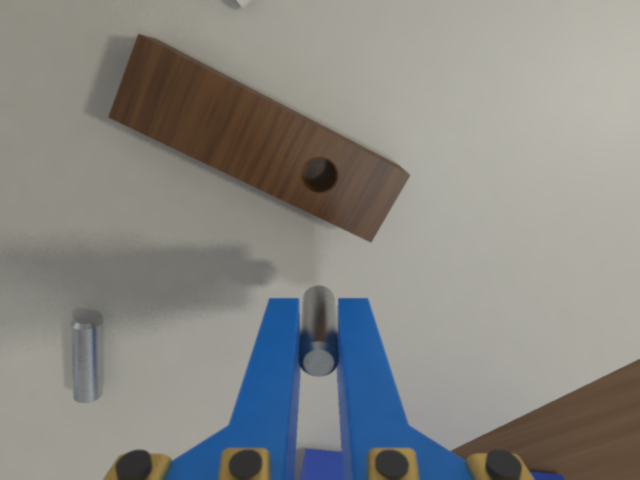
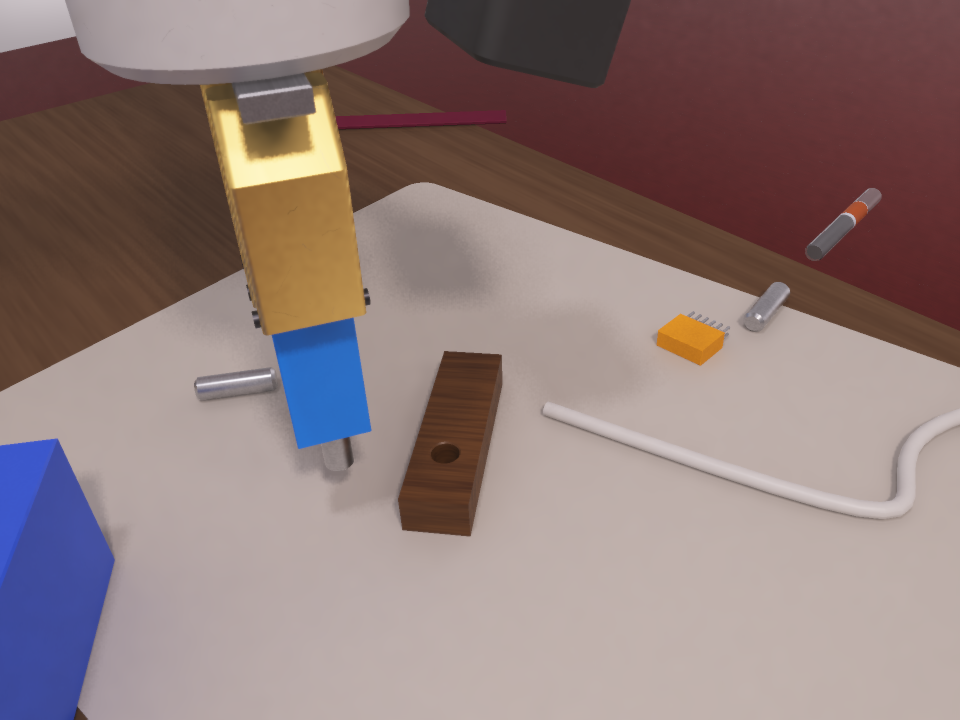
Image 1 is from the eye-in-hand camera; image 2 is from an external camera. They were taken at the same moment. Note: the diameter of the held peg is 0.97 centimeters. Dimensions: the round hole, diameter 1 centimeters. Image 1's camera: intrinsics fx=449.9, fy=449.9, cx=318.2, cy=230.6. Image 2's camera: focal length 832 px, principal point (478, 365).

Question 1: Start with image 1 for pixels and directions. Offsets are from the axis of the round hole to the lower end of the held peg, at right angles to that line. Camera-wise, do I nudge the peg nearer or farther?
nearer
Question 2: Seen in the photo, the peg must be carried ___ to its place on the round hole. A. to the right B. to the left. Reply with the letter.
A
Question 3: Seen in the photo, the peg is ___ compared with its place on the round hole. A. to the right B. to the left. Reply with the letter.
B
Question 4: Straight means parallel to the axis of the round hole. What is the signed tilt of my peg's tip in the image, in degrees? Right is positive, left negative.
2.7°
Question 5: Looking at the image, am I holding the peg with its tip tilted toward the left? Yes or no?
No
